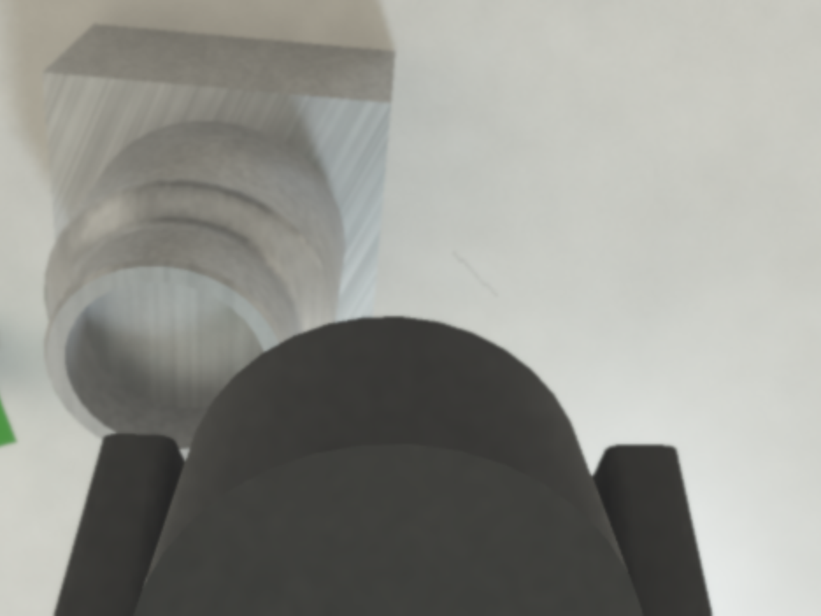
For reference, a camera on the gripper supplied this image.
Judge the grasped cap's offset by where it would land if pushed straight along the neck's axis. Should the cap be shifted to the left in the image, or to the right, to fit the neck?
It should be shifted to the left.
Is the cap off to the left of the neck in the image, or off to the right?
It's off to the right.
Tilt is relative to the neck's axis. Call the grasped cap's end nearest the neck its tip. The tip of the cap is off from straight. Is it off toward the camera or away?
away
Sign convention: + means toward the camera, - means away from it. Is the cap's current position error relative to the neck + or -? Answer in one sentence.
The error is +.
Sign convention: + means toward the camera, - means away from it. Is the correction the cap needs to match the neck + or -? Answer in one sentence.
The correction is -.
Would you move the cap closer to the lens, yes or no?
No
